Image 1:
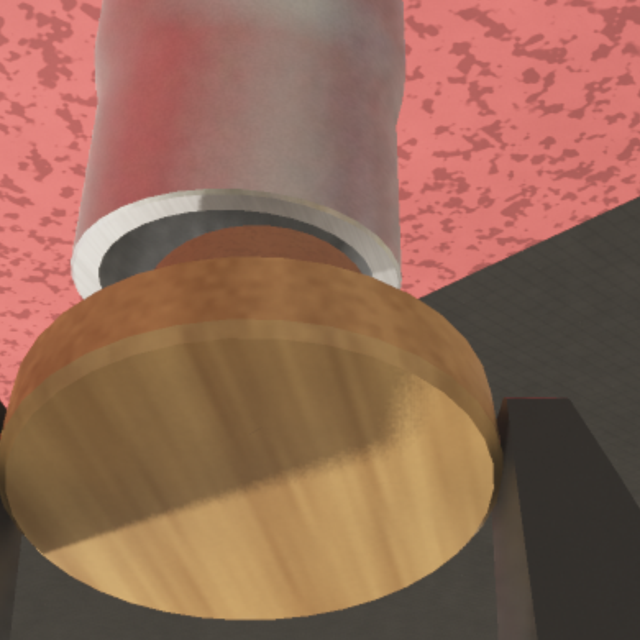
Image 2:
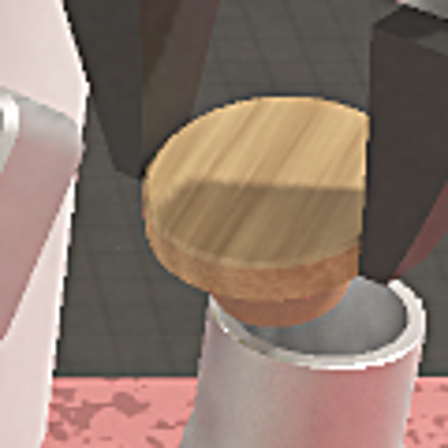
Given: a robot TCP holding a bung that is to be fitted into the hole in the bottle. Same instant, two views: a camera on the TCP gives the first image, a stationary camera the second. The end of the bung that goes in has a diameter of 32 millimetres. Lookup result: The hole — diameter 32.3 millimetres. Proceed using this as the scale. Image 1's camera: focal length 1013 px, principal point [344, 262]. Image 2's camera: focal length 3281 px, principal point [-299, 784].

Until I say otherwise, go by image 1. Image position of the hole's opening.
[238, 288]
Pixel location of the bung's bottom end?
[258, 312]
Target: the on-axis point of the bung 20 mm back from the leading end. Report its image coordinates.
[254, 469]
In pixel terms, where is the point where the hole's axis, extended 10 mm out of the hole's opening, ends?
[233, 364]
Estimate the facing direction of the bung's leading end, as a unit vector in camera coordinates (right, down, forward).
[-0.05, -0.68, 0.73]
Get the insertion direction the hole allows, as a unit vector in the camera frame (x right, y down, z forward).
[0.00, -0.85, 0.53]
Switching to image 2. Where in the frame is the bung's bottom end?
[279, 280]
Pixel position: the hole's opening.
[317, 307]
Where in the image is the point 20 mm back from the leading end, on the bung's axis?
[274, 192]
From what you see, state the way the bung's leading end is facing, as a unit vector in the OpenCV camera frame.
[0.18, 0.64, 0.75]
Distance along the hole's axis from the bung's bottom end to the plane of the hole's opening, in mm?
8.4 mm
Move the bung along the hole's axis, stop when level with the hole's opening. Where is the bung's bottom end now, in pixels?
[273, 320]
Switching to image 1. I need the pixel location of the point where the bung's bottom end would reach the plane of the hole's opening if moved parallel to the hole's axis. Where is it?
[261, 245]
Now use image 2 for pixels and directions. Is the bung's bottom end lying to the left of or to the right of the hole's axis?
Left
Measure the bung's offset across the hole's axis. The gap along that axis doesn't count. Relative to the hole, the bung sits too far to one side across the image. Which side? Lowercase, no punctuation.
left
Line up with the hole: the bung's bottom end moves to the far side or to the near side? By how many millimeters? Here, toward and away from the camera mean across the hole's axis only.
Far side, 6.4 mm
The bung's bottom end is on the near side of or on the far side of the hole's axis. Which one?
Near side
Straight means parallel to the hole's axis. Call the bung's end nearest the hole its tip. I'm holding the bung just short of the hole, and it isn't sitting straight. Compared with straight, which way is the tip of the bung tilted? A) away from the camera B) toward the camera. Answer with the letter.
A
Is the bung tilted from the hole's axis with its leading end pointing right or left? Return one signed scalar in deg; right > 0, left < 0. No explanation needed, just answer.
9
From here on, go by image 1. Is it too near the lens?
Yes
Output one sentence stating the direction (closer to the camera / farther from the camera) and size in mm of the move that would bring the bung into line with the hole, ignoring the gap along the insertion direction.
Move it 9.5 mm farther from the camera.
